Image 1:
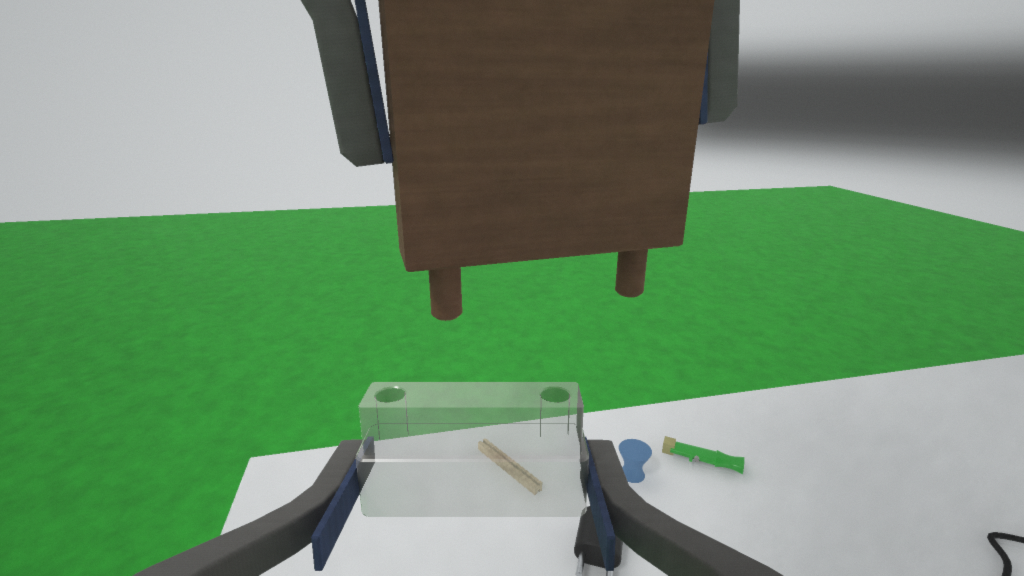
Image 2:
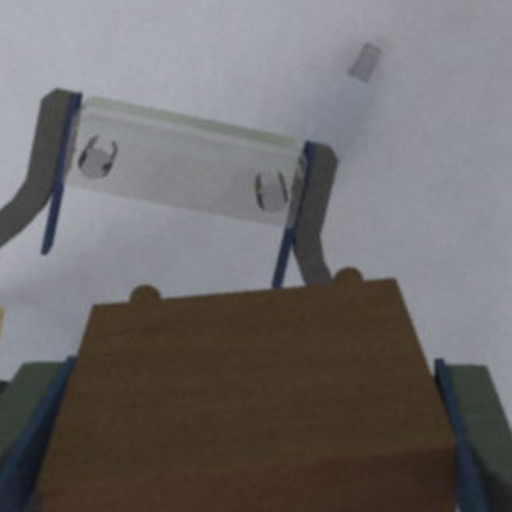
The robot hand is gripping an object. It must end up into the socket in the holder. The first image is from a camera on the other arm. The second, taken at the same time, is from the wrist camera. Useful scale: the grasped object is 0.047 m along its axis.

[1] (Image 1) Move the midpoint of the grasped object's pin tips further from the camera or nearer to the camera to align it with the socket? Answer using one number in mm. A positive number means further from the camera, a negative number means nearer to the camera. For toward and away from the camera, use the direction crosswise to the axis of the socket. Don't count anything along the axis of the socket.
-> +9
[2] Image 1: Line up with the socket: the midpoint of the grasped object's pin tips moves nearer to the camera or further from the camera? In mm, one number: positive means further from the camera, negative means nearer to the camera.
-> +9
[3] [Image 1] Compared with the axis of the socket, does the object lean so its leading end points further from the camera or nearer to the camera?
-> further
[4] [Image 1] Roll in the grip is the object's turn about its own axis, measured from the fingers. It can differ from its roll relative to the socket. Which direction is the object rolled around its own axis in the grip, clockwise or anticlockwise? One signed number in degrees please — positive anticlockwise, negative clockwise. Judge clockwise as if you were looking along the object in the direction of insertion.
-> +3
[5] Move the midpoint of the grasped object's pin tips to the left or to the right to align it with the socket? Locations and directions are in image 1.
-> left
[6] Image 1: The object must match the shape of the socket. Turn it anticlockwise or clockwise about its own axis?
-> clockwise
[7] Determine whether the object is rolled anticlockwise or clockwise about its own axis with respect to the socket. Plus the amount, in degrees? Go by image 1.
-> anticlockwise, 17°
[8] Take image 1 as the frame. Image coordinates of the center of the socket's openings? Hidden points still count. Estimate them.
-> (472, 394)
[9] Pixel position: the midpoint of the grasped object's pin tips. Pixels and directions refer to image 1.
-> (542, 304)
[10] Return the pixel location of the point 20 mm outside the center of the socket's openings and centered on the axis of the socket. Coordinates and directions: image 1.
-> (470, 297)
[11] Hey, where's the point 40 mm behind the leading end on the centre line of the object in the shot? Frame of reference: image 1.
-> (549, 38)
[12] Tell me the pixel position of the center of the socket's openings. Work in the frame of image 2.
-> (185, 182)
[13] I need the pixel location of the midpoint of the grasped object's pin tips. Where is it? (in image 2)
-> (247, 287)
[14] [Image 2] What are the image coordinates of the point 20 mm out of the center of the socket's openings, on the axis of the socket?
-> (179, 221)
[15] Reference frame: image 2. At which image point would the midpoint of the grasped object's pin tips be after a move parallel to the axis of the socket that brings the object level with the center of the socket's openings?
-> (244, 237)
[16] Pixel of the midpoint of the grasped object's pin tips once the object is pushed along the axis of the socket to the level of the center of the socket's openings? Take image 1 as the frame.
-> (540, 417)
